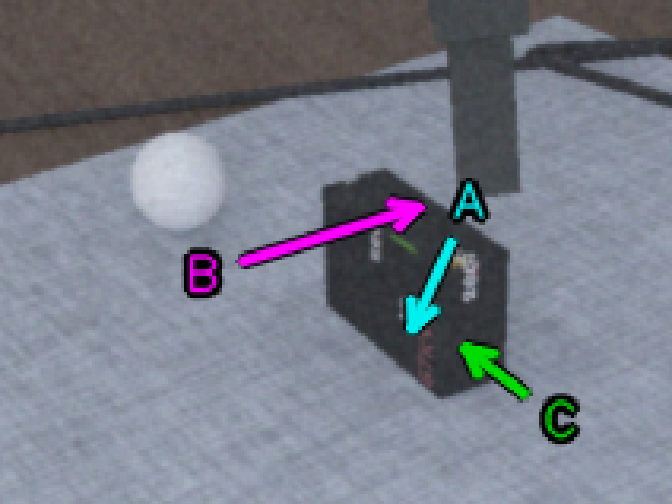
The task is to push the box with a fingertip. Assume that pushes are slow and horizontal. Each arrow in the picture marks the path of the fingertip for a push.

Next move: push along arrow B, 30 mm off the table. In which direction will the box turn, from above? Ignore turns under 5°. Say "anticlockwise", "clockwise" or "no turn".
clockwise
